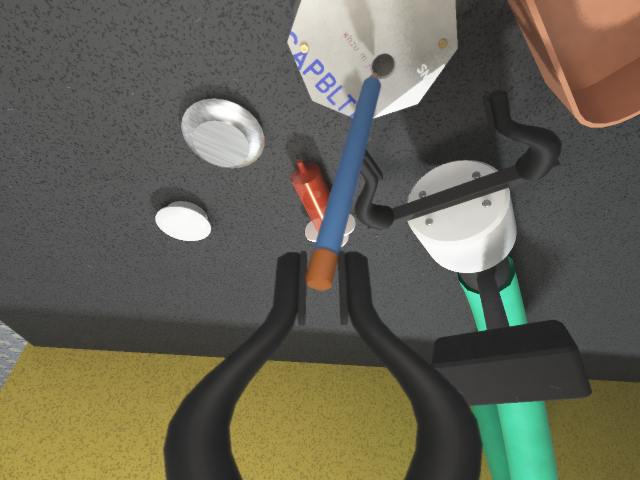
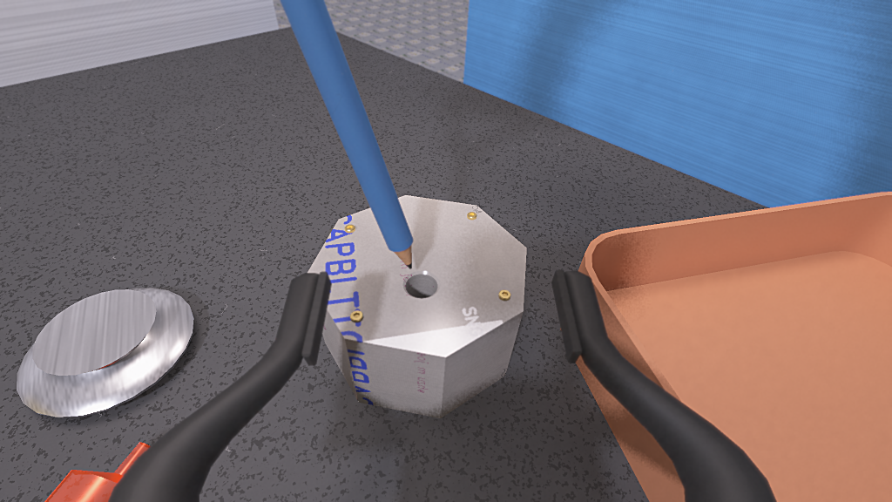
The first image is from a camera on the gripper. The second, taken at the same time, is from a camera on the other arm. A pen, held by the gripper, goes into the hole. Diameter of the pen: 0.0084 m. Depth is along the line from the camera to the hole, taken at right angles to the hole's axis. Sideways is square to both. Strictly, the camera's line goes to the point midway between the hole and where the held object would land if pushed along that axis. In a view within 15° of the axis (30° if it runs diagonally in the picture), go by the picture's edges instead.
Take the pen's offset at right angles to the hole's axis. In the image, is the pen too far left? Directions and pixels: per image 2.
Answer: Yes
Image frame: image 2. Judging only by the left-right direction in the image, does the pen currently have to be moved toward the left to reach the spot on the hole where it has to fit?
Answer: No
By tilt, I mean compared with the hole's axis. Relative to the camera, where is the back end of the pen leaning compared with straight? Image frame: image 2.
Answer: Away from the camera
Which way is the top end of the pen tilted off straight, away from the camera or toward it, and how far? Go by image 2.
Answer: Away from the camera, 3 degrees
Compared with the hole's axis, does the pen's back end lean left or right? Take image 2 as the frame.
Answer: Left
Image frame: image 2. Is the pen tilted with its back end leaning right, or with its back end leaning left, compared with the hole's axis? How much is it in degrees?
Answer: 15° left
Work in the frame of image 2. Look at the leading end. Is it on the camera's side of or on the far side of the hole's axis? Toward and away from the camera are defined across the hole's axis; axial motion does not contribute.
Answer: Far side
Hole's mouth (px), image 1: (383, 66)
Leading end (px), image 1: (375, 71)
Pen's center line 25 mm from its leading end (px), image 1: (366, 103)
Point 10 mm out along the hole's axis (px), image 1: (386, 76)
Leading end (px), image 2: (410, 268)
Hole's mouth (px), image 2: (421, 284)
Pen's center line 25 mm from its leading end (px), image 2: (386, 208)
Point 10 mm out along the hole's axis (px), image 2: (421, 263)
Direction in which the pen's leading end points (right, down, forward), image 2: [0.23, 0.72, 0.65]
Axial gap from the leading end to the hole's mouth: 5.4 mm
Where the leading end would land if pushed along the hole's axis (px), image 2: (410, 279)
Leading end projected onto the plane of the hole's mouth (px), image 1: (374, 66)
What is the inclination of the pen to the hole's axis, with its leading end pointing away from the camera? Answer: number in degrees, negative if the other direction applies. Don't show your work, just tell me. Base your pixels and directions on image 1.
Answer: -1
